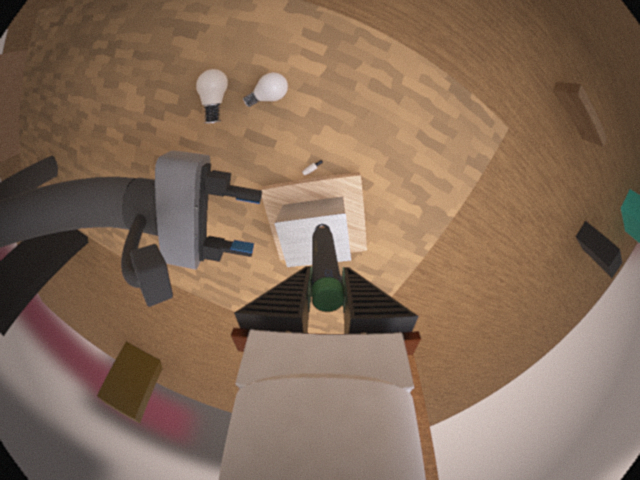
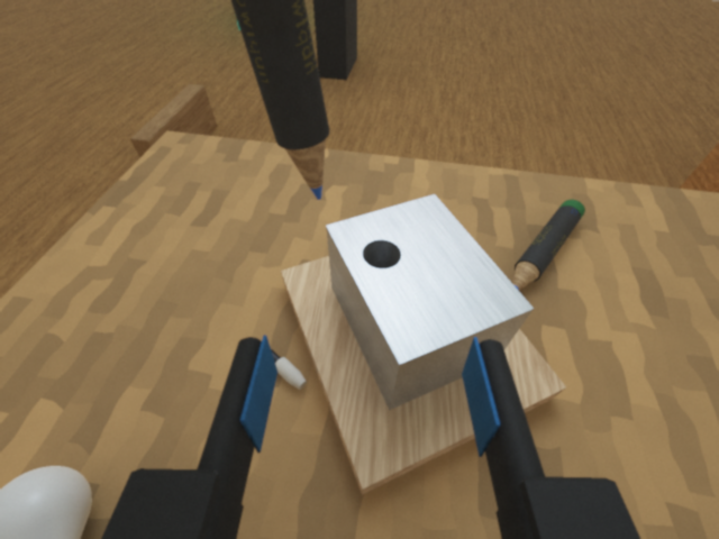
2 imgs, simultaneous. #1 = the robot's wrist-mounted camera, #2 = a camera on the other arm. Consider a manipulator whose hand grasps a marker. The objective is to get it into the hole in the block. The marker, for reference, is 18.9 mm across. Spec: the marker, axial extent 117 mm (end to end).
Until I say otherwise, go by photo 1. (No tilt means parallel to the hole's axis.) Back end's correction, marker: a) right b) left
b

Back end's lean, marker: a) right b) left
a

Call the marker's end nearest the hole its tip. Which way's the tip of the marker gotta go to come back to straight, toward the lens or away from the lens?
Toward

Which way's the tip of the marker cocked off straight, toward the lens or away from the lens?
Away

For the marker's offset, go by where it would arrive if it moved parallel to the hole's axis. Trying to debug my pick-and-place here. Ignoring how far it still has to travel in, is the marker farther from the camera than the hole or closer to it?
Closer

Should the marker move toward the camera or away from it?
away
